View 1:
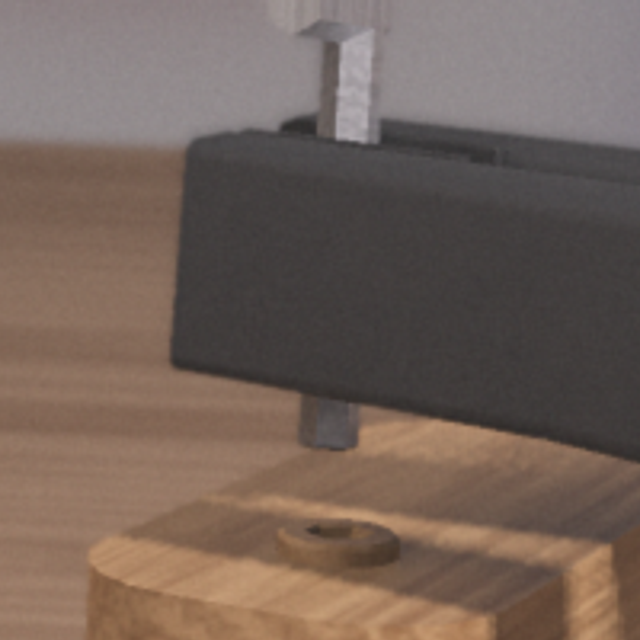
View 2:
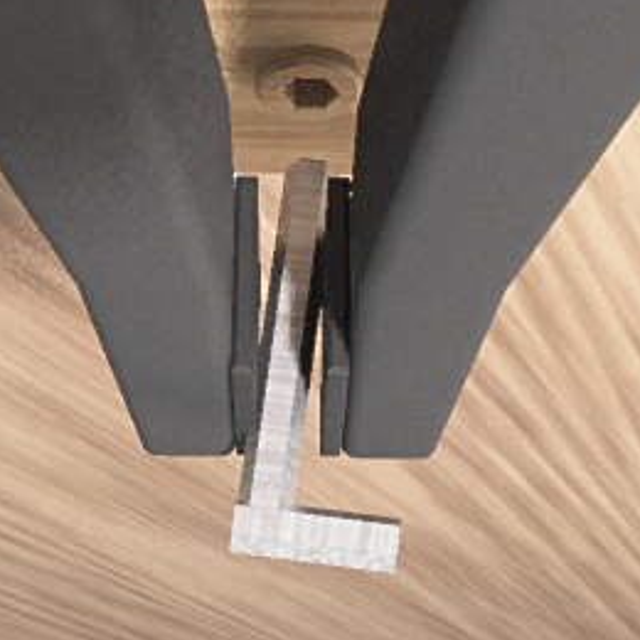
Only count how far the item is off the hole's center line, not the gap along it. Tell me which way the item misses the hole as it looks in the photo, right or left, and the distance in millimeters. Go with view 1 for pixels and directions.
Left, 1 millimeter
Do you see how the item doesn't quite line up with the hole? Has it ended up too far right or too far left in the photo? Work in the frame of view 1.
It's ended up too far left.
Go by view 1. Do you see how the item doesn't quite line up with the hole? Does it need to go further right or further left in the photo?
It needs to go further right.
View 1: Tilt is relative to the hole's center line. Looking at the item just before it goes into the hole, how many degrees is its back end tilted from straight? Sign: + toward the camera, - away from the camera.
-8°
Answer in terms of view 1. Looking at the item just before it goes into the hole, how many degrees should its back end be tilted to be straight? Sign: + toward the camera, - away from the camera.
+8°
